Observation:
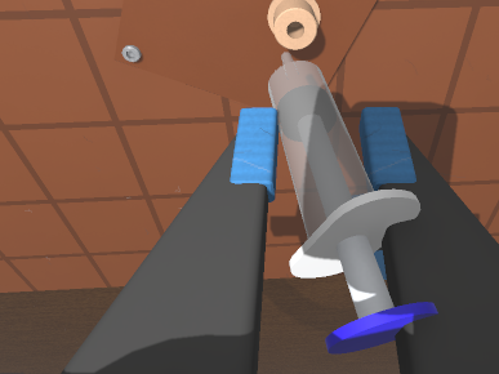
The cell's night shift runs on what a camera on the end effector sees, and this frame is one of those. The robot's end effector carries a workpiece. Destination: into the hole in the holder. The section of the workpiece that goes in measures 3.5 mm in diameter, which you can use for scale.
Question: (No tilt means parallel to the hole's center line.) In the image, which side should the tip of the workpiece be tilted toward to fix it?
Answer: Right
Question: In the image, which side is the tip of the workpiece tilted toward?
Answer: Left
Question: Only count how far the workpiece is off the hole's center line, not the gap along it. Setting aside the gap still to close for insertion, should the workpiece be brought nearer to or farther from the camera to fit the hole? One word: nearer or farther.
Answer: nearer
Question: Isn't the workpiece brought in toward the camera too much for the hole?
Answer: No
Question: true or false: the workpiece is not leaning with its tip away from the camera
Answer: true
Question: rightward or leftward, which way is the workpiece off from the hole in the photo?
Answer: leftward
